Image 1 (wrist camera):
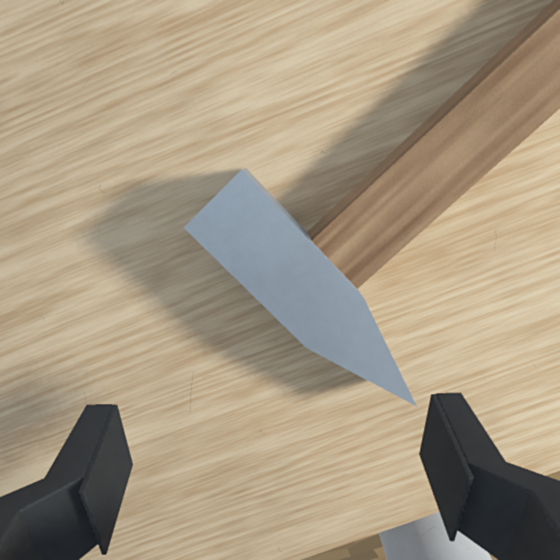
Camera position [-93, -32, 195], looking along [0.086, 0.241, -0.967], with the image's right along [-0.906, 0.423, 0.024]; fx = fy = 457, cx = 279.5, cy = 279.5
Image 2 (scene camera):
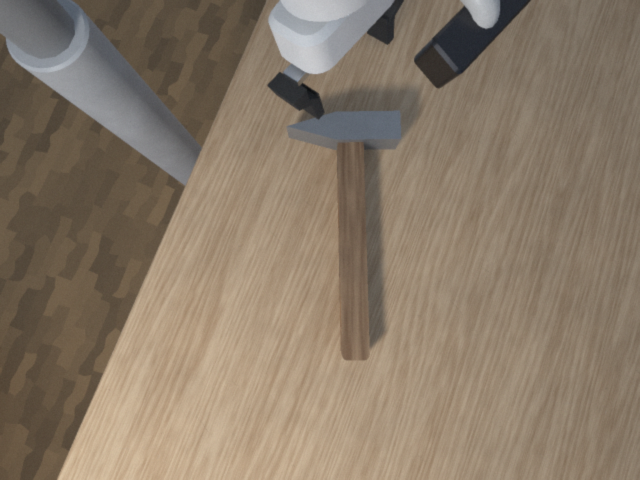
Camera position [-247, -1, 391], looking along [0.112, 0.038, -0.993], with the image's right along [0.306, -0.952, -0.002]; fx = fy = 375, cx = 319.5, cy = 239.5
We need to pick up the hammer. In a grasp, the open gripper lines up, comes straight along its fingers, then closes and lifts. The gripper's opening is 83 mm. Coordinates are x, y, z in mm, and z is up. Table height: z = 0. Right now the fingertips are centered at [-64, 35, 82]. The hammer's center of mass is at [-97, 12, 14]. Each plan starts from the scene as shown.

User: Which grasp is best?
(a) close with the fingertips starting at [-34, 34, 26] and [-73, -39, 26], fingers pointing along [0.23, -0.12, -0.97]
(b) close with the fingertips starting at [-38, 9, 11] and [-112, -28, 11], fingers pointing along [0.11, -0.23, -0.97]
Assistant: (b)
